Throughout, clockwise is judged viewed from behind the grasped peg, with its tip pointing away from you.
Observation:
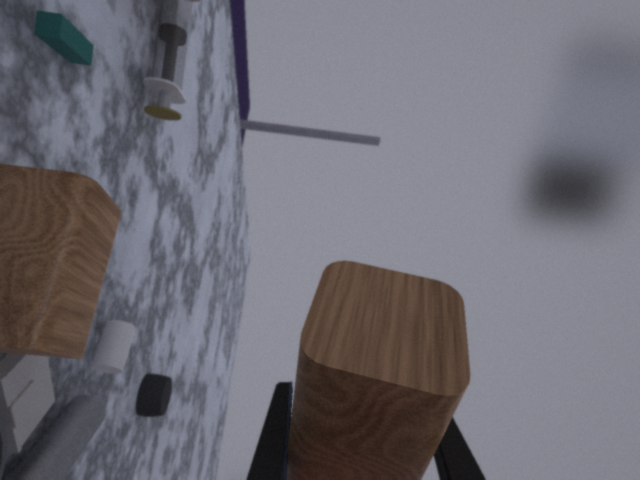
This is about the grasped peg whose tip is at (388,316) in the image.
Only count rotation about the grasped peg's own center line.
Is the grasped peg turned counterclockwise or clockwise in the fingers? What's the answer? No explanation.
Counterclockwise
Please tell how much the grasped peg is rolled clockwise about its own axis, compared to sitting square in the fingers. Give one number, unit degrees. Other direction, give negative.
-13
